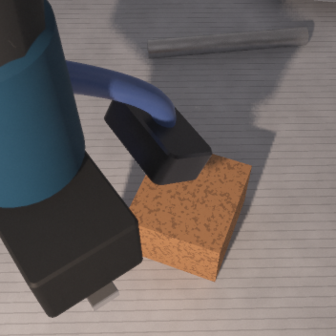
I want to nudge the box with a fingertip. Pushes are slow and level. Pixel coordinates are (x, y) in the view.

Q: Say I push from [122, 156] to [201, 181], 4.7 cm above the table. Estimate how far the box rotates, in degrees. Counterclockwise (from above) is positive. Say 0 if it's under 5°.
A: -32
